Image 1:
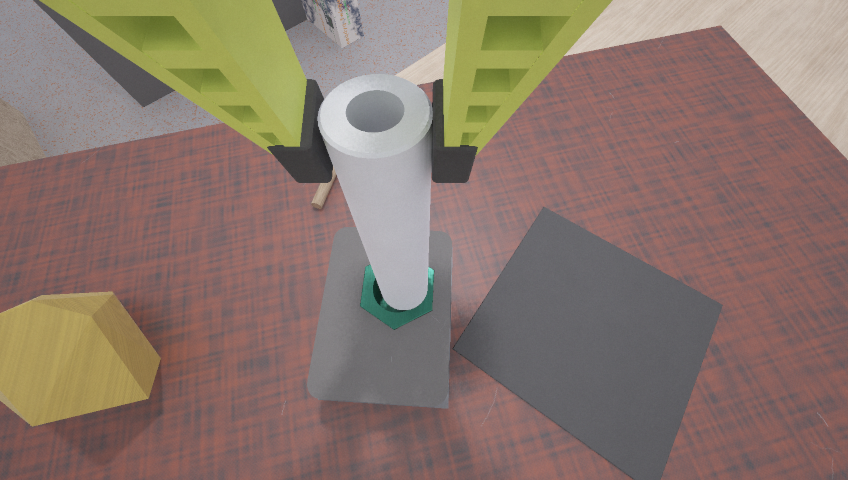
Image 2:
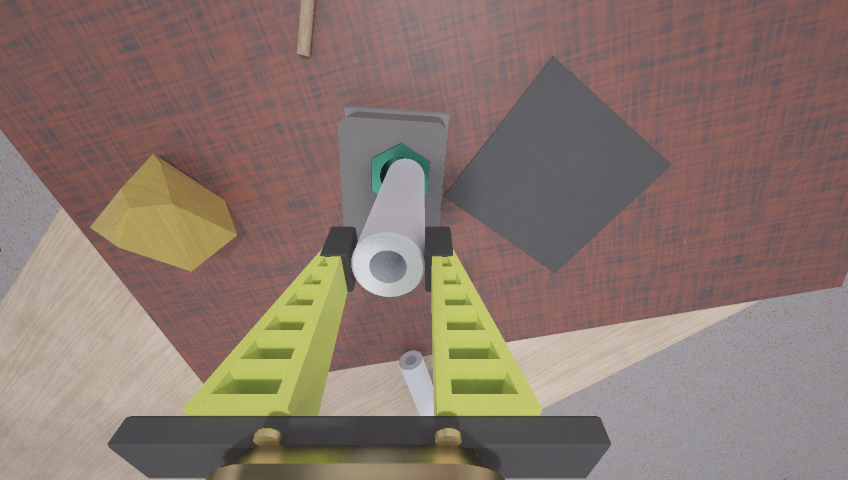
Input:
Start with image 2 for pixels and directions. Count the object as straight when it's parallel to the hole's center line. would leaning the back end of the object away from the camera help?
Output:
yes
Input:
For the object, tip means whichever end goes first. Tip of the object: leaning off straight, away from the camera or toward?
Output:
Away
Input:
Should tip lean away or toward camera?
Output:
toward
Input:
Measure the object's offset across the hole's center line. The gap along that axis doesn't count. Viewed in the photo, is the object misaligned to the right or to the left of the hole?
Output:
Right
